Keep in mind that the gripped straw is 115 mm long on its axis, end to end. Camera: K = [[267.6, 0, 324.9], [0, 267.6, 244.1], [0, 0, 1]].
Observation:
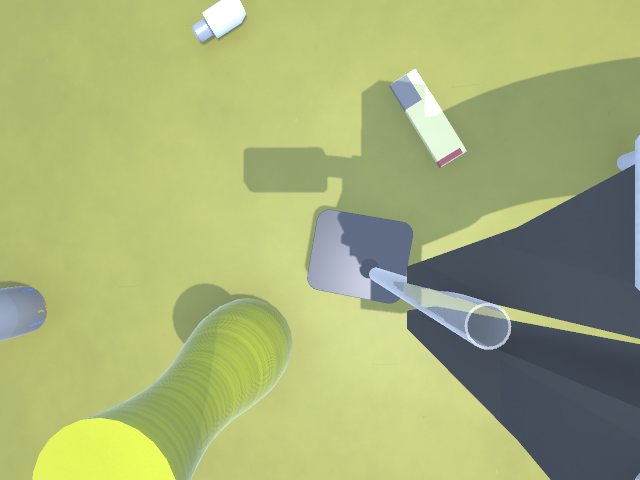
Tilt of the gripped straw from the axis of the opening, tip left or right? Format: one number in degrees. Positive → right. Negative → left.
-4
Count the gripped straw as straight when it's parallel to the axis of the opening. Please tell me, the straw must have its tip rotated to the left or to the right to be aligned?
To the right.
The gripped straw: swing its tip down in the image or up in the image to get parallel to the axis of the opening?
Up
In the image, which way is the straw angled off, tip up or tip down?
Tip down
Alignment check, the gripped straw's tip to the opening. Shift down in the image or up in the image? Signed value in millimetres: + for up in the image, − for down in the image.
0.1
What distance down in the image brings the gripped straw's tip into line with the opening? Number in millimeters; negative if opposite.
-0.1
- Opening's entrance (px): (369, 268)
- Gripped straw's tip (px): (375, 274)
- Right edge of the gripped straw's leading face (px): (382, 274)
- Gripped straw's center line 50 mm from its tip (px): (396, 283)
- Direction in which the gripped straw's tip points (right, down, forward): [0.02, 0.03, 1.00]
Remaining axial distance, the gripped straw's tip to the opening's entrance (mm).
Can't tell exactly from nearly end-on: about 26 to 46 mm. A look from the side would help.
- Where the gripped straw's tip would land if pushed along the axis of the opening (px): (371, 268)
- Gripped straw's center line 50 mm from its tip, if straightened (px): (388, 290)
